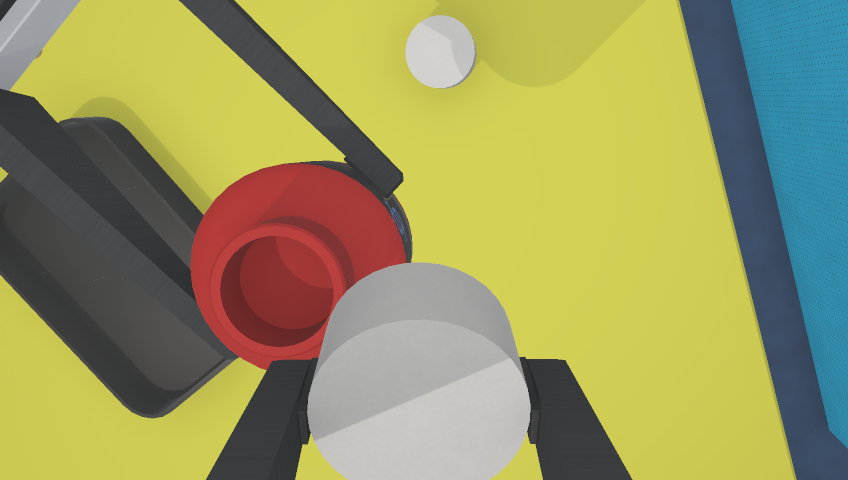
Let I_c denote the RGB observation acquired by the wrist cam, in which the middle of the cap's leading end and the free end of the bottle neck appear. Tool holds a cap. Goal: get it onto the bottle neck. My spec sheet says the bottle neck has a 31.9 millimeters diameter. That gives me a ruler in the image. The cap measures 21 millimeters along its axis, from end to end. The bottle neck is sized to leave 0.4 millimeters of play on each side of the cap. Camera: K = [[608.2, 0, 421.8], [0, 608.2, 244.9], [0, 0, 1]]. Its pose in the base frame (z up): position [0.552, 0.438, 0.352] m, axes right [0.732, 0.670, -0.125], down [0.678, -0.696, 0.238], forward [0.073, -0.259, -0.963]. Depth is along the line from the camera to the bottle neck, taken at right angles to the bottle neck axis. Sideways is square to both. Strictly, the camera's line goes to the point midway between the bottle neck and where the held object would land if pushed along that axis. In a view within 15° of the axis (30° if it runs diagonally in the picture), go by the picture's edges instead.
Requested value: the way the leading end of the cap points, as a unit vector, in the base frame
[-0.21, 0.03, -0.98]

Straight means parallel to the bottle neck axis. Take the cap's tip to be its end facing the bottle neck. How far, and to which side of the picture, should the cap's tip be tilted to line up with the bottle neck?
8° to the right

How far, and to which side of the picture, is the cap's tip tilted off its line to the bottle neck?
8° to the left

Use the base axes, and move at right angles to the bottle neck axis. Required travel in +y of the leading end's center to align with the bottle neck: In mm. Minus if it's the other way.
-18.2

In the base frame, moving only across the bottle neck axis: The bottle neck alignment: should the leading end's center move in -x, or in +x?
-x

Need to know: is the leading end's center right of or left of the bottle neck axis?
Right

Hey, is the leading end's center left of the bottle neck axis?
No

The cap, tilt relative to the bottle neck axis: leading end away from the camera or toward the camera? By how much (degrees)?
Toward, 12°

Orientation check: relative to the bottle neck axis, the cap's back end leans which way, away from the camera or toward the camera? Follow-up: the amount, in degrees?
Away, 12°

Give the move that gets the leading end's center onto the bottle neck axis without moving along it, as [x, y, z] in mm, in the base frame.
[-28.1, -18.2, 3.0]

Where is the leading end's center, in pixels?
(418, 346)

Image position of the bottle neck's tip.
(276, 292)

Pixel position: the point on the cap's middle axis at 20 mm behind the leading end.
(419, 412)

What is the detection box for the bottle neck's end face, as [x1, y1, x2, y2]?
[210, 226, 342, 355]

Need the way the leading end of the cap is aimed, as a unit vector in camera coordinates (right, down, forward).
[-0.01, -0.40, 0.92]

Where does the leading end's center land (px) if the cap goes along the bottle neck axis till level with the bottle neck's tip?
(421, 316)
